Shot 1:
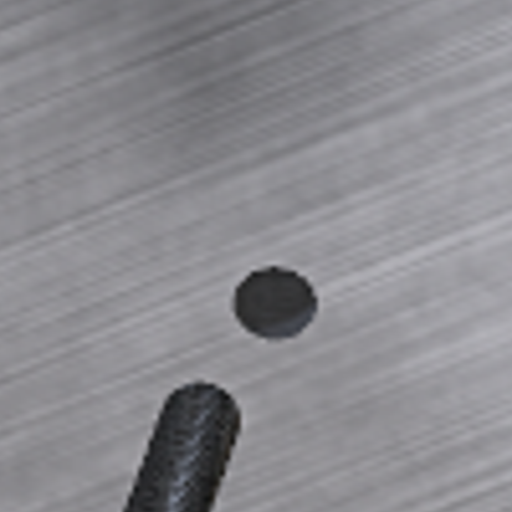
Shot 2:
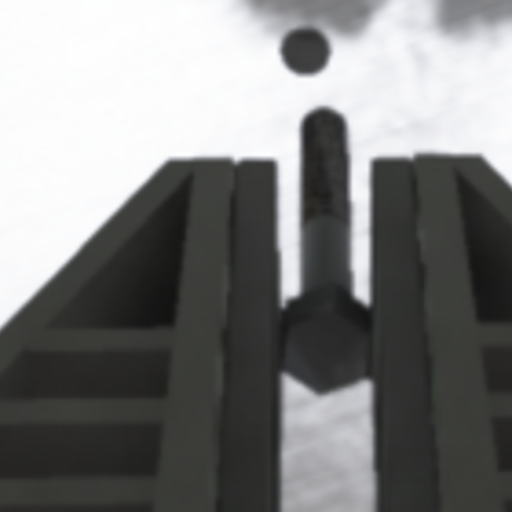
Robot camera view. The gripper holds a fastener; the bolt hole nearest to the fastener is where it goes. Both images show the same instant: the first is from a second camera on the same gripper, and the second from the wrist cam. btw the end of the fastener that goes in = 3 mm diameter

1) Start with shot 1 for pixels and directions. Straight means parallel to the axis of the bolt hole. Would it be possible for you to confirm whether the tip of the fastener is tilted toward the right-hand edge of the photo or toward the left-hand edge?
It is tilted toward the right-hand edge.

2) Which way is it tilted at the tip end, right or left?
right

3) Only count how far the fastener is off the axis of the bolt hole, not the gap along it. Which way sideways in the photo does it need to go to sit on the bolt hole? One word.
right

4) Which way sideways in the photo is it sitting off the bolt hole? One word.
left

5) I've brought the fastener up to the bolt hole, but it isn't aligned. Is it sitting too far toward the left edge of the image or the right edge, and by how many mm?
The left edge, 2 mm
